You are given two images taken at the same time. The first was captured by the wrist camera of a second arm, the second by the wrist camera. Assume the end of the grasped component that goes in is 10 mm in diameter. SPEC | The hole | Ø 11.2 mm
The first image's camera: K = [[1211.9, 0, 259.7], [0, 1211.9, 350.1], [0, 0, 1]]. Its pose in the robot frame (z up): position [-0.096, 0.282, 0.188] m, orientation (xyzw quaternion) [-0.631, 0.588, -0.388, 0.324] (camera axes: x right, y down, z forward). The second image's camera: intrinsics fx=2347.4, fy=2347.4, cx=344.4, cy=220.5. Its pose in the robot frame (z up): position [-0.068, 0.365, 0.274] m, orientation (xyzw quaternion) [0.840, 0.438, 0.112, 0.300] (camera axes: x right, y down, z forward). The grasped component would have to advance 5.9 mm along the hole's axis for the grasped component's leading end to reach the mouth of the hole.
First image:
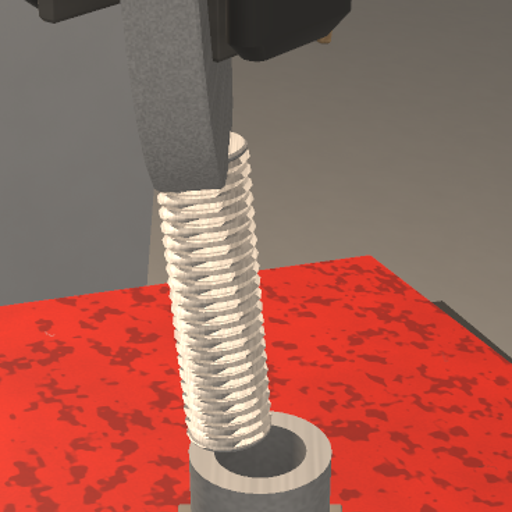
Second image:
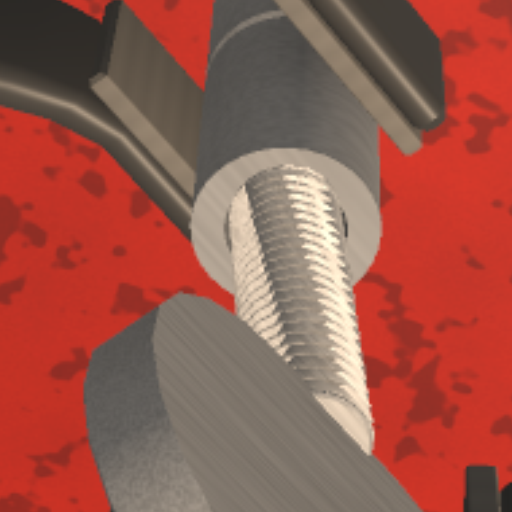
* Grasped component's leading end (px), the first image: x=229, y=430
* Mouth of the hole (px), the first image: x=260, y=450
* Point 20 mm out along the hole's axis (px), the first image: x=260, y=304
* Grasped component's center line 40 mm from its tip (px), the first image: x=194, y=92
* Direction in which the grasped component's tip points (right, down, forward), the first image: [0.08, 0.87, 0.49]
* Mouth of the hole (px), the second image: x=285, y=229
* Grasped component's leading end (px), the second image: x=285, y=212
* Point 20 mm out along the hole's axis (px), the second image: x=280, y=359
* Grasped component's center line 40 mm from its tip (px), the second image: x=313, y=492
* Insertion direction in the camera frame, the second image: [0.00, -0.54, 0.84]
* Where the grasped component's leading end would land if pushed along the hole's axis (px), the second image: x=287, y=177
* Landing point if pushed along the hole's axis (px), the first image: x=230, y=471
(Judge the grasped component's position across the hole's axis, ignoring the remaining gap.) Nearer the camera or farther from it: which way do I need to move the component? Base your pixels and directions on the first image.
Farther from it.
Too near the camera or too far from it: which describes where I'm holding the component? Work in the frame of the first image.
Too near the camera.
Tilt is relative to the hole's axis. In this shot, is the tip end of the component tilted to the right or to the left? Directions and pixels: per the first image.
It's tilted to the right.
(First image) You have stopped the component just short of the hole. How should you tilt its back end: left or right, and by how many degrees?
Right, 4.3°
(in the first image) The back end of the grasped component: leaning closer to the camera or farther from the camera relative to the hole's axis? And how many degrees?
Farther, 1.1°
